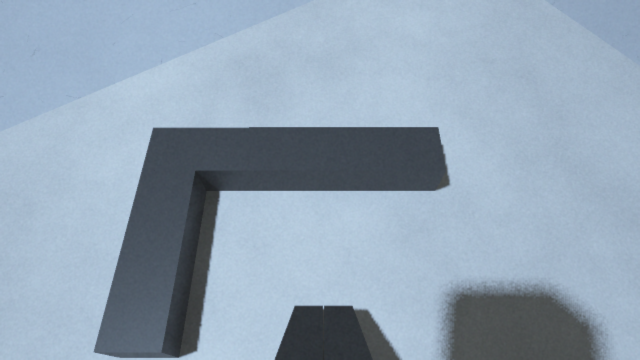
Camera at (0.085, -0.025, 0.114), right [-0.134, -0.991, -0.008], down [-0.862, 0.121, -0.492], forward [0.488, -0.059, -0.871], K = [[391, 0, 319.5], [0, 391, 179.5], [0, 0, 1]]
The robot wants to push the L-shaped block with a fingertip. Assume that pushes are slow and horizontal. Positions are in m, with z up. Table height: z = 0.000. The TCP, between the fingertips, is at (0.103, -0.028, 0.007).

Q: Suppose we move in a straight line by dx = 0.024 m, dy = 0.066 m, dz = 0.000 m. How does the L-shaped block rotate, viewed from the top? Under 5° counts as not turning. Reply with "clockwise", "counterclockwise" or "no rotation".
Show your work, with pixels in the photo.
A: The push goes from (323, 323) to (76, 266).
In the photo, it goes mostly left.
The center of mass is at (251, 191).
The push's line passes below the center of mass.
Pushing left, below the center of mass, turns it clockwise.
Answer: clockwise
